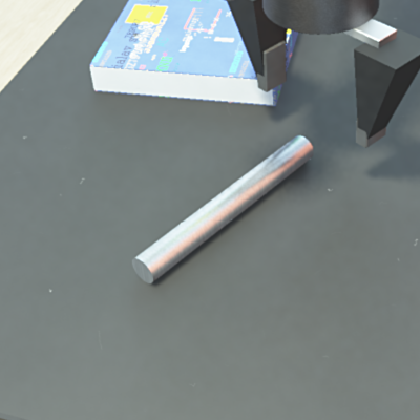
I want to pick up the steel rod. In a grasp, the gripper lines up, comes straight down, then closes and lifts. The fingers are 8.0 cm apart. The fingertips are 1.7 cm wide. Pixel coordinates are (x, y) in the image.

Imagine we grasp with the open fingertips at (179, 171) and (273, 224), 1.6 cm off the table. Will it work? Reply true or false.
false
